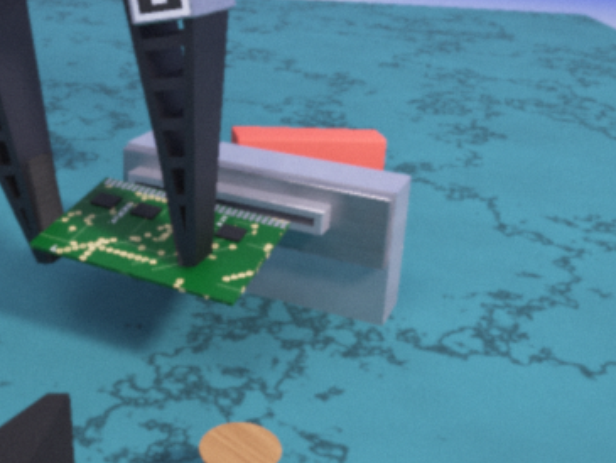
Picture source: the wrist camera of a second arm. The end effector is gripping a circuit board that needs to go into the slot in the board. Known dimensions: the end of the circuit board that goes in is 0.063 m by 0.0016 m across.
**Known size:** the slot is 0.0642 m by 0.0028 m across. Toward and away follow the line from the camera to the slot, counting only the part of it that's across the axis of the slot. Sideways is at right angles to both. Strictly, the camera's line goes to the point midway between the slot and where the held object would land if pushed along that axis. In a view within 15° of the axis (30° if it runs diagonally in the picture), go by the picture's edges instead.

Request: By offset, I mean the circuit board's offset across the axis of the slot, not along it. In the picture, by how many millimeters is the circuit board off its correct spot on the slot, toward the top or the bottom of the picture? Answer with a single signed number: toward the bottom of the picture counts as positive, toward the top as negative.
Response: -5 mm

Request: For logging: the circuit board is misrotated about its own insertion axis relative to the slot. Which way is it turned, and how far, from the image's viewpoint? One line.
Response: clockwise 2 degrees

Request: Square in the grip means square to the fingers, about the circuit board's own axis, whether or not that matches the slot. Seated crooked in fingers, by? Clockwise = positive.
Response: +15°

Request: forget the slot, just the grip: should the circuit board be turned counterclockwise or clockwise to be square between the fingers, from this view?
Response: counterclockwise

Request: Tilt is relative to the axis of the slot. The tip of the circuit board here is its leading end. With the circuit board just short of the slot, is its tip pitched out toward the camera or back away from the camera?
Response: Out toward the camera

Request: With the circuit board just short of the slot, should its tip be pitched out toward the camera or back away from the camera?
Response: Back away from the camera

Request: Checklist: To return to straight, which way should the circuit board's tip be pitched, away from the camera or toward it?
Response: The tip should be pitched 7° away from the camera.

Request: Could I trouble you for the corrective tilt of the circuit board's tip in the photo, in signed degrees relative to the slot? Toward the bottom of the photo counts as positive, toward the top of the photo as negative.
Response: +8°

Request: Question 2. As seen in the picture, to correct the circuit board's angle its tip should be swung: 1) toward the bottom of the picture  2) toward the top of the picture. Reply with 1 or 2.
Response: 1
